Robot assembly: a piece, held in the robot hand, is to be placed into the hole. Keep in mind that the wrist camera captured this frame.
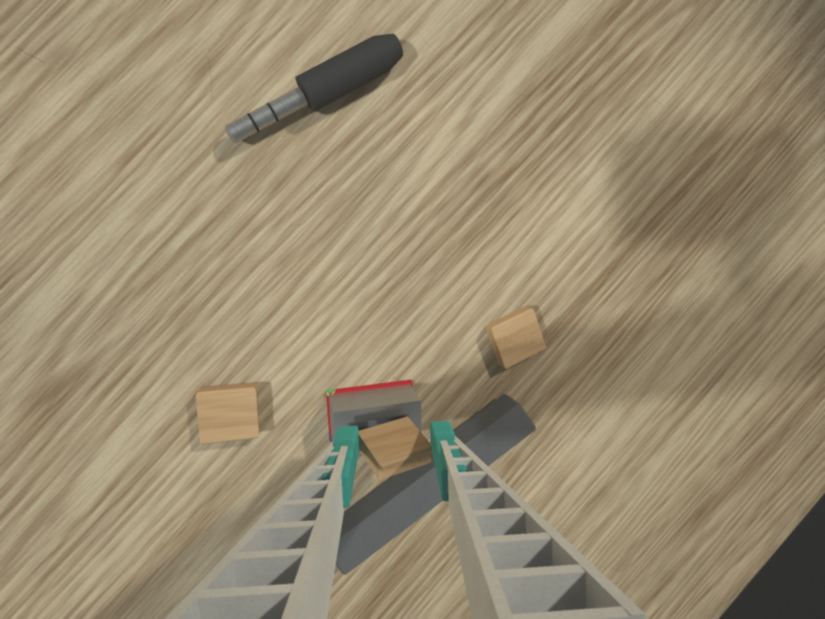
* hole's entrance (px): (379, 430)
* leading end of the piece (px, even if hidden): (381, 430)
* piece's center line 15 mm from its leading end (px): (400, 454)
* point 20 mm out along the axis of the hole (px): (390, 457)
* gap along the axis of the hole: 0.54 cm
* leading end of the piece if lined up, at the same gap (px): (382, 436)
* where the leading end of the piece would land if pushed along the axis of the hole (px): (378, 423)
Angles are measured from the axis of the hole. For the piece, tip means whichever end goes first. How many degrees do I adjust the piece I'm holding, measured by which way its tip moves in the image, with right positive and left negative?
9.3°
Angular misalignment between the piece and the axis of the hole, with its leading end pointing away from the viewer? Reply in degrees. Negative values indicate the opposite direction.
-13.5
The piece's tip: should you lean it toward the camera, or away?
away
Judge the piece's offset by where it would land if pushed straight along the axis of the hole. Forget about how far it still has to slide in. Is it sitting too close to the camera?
Yes
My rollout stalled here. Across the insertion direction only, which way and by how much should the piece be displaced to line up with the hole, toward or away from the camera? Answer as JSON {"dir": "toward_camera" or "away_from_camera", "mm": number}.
{"dir": "away_from_camera", "mm": 2.7}
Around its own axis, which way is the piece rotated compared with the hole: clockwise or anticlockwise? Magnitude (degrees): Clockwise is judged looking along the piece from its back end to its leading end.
0.0°
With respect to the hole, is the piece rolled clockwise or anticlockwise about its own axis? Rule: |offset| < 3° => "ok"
ok
